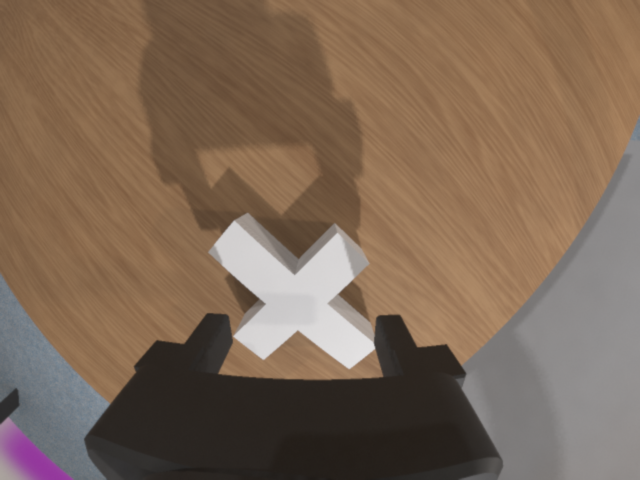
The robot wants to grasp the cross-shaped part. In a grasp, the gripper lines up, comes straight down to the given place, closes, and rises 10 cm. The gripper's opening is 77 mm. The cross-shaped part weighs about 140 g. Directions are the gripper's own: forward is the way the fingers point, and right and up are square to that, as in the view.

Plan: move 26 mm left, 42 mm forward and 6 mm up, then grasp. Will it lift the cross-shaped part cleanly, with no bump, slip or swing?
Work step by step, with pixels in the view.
Open fingertips: (212, 287) and (324, 289)
Their height above the table: 12 mm
Way in: a finger hits the cross-shaped part at (328, 313).
Answer: No

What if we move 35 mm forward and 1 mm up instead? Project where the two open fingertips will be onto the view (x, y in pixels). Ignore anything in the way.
(246, 299) and (364, 299)

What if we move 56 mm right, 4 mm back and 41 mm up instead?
(337, 258) and (482, 255)

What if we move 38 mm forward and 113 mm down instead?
(264, 413) and (354, 415)

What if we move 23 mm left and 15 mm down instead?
(199, 347) and (331, 354)

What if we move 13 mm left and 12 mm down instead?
(214, 344) and (349, 349)

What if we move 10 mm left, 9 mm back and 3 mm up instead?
(208, 330) and (357, 334)

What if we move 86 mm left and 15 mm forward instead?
(125, 305) and (225, 314)
